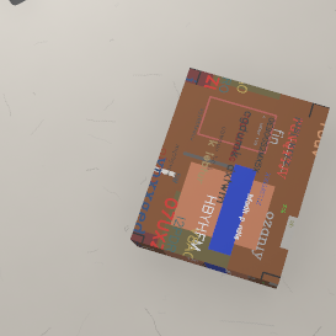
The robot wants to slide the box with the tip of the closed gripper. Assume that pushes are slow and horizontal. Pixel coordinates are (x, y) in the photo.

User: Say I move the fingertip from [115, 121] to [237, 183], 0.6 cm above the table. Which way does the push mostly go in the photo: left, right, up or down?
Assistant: right

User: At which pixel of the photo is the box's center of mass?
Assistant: [232, 177]

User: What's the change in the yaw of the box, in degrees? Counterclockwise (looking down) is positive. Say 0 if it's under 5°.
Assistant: 0
